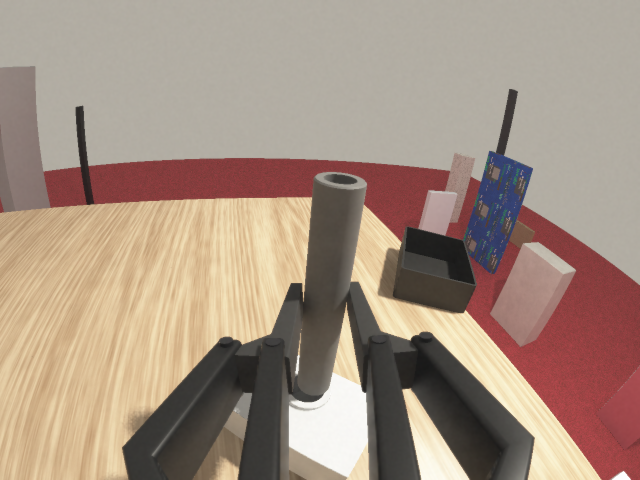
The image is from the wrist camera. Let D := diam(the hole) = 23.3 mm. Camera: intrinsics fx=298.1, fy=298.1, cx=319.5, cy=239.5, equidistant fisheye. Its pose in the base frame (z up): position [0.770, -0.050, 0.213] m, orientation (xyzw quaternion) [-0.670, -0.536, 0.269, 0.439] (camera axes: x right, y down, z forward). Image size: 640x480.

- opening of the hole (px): (307, 387)
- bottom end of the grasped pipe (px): (313, 382)
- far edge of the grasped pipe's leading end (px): (315, 369)
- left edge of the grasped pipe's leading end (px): (297, 379)
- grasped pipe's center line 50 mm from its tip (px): (321, 329)
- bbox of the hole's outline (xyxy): [289, 373, 325, 402]
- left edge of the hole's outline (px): (289, 384)
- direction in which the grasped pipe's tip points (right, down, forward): [-0.09, 0.88, 0.47]
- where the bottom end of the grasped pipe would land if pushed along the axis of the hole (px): (313, 384)
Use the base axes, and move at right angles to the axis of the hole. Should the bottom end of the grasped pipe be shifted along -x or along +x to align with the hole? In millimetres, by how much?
+x, 1.4 mm
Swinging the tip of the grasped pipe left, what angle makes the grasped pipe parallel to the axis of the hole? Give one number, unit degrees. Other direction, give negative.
1
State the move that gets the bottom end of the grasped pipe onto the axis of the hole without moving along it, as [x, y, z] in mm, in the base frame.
[1.4, -4.6, 0.0]
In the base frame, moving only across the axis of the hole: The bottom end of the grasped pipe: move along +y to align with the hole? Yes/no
no
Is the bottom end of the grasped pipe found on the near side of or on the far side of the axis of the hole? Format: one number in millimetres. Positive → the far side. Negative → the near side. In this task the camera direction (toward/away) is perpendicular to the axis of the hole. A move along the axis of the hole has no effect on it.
3.1
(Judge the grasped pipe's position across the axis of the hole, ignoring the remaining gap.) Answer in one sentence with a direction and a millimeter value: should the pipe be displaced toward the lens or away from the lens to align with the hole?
It should be displaced 3.1 mm toward the lens.
